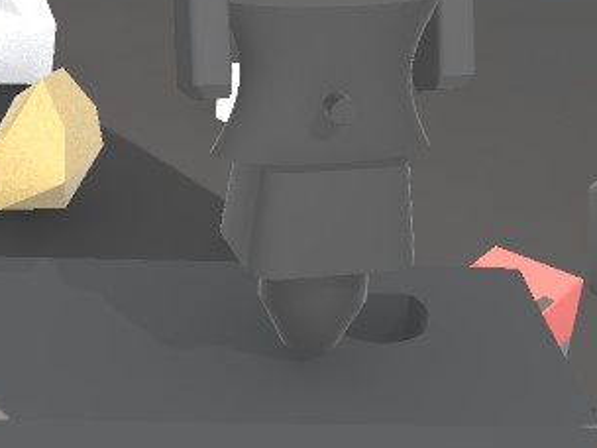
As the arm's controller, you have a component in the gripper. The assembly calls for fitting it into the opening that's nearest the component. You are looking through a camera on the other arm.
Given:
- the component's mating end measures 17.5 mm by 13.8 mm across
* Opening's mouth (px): (372, 311)
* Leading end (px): (309, 339)
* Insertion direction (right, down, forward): [-0.05, 0.87, 0.48]
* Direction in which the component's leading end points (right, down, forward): [-0.02, 0.92, 0.39]
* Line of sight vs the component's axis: 63°
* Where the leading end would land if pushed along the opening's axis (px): (307, 351)
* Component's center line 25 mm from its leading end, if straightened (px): (325, 204)
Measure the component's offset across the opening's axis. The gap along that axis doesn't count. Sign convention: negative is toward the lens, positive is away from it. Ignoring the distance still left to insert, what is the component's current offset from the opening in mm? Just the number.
-15.4
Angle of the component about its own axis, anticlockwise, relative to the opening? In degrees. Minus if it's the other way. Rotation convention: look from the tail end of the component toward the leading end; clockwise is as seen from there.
10
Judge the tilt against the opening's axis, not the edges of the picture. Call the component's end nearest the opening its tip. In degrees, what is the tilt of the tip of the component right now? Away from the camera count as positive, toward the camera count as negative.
-6°
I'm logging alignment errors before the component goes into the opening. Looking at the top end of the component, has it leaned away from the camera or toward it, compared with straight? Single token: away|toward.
away
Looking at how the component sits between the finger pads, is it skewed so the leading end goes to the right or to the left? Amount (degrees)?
1° right
